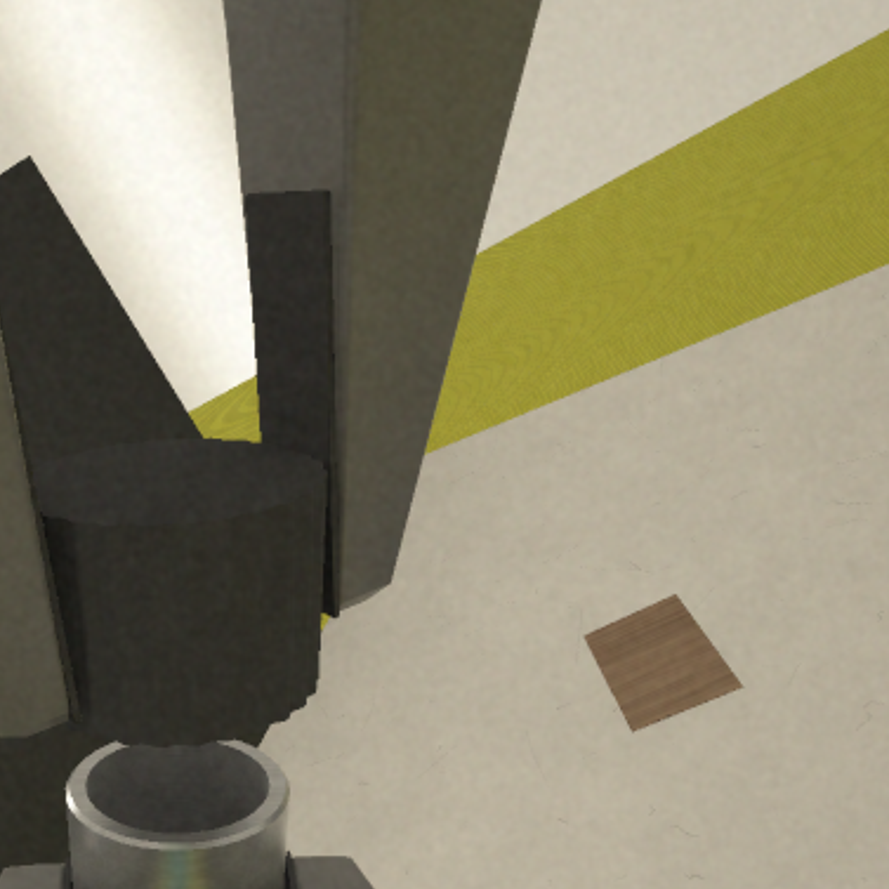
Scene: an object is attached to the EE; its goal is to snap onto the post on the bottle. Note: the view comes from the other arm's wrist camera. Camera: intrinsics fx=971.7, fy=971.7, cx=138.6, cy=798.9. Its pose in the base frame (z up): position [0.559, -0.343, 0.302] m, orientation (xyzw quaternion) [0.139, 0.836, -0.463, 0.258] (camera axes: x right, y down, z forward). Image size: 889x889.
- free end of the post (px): (177, 782)
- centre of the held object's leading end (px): (177, 677)
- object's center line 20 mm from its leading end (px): (167, 477)
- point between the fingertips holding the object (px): (184, 649)
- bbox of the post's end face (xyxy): [70, 731, 285, 843]
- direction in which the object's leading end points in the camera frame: [0.06, 0.84, 0.55]
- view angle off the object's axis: 64°
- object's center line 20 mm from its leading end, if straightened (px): (176, 476)
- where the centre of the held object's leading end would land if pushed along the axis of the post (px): (177, 782)
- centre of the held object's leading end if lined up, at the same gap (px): (176, 676)
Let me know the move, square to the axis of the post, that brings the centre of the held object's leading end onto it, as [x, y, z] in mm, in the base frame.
[0.0, -0.1, 0.0]
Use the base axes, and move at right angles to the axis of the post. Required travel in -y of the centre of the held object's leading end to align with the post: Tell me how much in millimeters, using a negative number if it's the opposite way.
0.1
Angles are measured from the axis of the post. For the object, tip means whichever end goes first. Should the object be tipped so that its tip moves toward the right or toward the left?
Its tip should move toward the left.
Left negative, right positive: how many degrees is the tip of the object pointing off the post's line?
2°
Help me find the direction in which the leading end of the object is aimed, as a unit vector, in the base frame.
[0.51, -0.02, -0.86]
